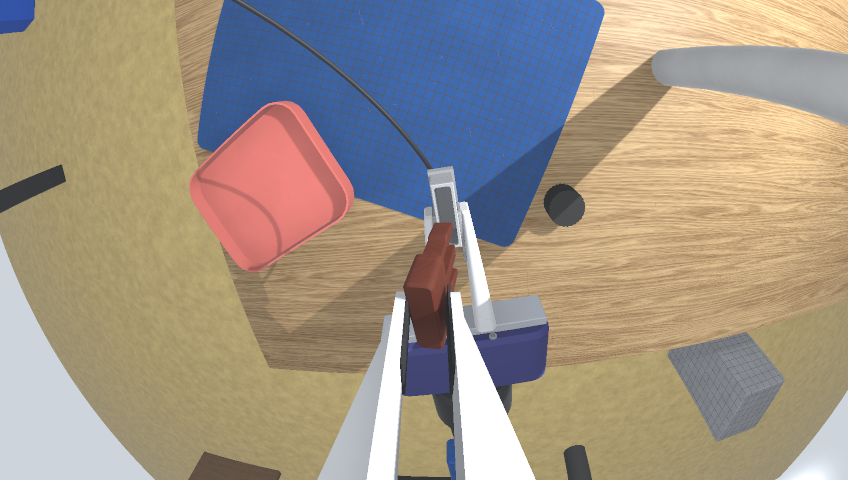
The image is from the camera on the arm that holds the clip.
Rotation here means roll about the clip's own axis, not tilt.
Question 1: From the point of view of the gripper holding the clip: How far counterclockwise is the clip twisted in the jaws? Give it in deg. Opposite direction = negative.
8
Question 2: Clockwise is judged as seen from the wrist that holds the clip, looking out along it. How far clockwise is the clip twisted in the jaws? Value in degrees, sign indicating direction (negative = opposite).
-8
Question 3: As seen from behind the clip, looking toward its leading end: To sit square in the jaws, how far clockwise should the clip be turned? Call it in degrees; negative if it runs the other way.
8
